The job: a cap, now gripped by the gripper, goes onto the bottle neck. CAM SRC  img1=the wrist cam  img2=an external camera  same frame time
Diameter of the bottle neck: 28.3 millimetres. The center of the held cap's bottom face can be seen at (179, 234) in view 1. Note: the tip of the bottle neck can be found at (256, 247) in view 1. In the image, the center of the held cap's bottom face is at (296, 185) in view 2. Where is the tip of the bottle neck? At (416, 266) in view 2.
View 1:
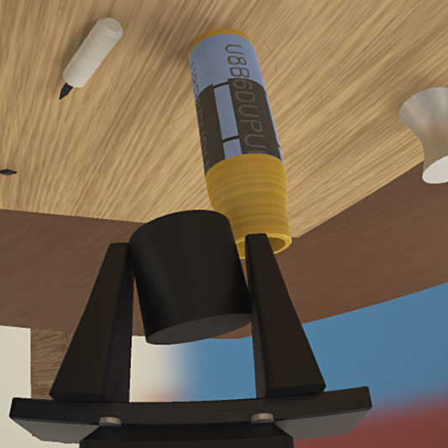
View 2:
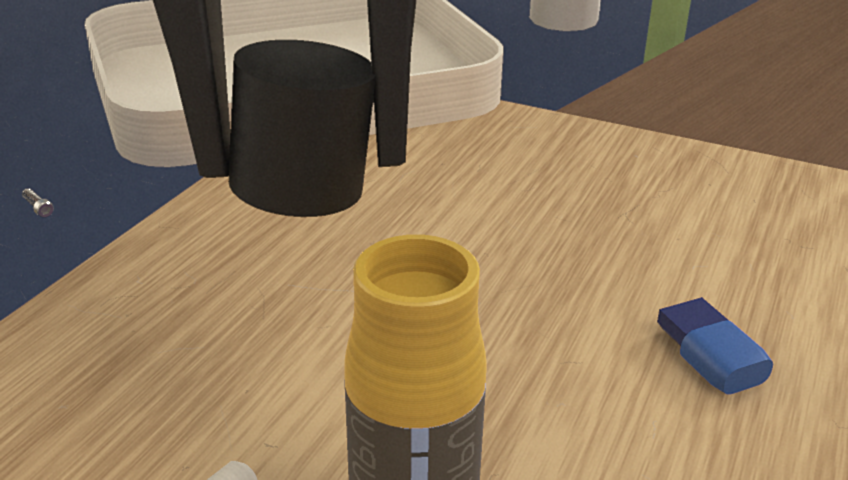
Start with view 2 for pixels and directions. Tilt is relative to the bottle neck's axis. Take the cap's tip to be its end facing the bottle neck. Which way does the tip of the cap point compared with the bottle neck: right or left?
Left
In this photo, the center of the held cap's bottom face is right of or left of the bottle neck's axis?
left
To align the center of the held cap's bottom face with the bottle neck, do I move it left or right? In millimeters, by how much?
right, 27.6 mm
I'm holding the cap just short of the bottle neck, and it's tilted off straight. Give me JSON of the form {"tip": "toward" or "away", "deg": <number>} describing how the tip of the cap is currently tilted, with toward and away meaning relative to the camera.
{"tip": "toward", "deg": 3}
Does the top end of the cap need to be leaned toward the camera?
Yes
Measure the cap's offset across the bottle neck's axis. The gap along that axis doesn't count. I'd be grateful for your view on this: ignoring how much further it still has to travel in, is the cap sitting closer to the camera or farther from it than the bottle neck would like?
farther
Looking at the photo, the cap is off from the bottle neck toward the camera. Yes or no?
No
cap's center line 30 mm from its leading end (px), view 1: (199, 325)
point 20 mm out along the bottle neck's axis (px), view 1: (263, 297)
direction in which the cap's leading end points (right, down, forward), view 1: [-0.18, -0.88, 0.44]
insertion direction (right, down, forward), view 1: [-0.06, -0.92, 0.38]
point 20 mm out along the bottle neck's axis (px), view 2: (417, 188)
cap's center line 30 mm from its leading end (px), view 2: (305, 70)
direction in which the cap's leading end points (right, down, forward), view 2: [-0.14, 0.86, 0.49]
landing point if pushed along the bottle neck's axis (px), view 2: (296, 197)
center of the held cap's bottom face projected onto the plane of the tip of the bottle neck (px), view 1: (178, 225)
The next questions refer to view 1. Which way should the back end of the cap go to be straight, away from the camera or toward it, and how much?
Away from the camera, 2 degrees.
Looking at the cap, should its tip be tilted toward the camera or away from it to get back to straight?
toward
